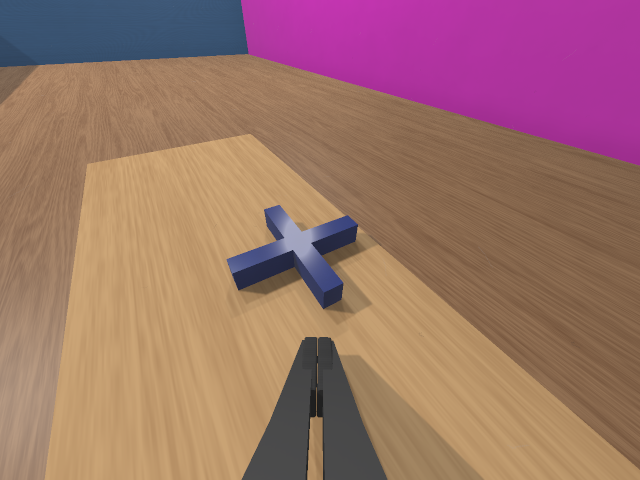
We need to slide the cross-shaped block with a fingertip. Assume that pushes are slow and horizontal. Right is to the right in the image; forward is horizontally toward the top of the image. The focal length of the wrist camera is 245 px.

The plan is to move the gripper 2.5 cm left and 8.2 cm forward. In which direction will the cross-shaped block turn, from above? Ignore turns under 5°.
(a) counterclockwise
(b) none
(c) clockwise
c

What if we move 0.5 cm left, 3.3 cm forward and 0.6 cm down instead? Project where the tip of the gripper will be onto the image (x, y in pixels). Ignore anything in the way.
(311, 303)

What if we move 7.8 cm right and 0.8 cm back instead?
(458, 362)

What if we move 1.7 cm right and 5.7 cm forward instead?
(340, 270)
